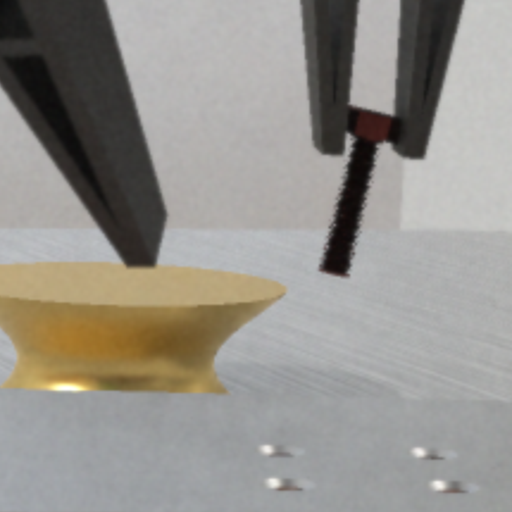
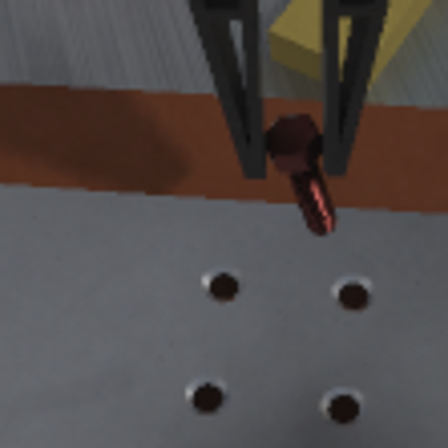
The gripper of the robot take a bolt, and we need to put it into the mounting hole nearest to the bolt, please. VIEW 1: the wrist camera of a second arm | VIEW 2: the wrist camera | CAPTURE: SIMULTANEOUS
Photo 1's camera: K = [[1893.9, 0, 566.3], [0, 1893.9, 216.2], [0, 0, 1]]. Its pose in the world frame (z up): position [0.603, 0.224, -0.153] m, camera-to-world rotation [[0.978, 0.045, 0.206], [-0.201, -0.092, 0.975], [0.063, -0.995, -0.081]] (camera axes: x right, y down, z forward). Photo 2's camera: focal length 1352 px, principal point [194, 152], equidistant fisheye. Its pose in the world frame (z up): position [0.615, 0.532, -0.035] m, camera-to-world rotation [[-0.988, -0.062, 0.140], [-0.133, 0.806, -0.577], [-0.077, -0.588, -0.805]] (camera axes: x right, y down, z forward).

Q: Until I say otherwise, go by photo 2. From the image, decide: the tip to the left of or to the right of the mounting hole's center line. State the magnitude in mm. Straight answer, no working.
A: 4 mm left

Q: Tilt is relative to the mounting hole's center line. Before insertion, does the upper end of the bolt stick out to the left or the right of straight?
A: left

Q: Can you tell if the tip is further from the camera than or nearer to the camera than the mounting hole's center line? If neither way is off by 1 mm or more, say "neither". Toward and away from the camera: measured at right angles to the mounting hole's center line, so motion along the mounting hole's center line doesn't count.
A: Nearer
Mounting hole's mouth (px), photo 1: [288, 484]
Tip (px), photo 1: [333, 274]
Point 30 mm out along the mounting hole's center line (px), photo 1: [301, 219]
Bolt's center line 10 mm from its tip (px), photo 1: [354, 188]
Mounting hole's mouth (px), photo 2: [353, 293]
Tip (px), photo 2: [322, 223]
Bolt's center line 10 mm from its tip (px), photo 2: [306, 178]
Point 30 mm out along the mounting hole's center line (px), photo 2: [358, 170]
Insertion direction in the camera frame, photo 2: [0.08, 0.59, 0.80]
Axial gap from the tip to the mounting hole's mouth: 24 mm
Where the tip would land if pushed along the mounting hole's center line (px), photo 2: [322, 314]
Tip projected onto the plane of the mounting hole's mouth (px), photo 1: [322, 477]
